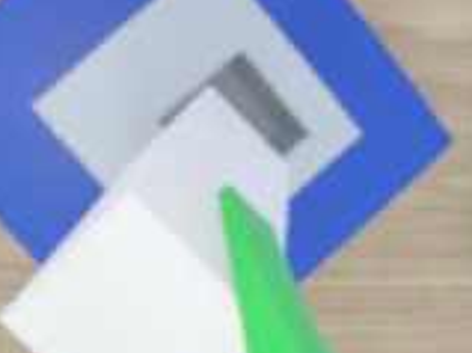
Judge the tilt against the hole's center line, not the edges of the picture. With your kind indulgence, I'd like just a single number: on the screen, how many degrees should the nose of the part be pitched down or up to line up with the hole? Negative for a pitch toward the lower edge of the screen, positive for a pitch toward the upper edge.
-10°
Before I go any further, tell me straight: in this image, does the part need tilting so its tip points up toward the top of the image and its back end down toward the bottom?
No
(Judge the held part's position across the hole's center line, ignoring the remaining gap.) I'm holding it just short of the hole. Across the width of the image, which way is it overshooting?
To the left.
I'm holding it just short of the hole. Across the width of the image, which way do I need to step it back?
To the right.
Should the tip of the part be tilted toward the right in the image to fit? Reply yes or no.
no
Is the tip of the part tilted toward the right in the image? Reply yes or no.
yes
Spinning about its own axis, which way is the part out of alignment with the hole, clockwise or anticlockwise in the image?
It's out anticlockwise.
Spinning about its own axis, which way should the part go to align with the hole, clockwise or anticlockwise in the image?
It should go clockwise.
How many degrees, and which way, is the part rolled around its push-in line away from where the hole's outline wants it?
5° counterclockwise.
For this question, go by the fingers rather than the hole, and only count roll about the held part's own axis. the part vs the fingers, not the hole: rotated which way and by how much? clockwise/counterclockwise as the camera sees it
counterclockwise, 5°
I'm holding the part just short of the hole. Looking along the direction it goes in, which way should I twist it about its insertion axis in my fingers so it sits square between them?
Clockwise
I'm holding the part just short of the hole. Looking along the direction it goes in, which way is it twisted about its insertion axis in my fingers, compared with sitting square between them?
Counterclockwise
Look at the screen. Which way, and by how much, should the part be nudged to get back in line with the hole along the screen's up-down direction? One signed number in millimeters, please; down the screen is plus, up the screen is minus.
-9.9 mm
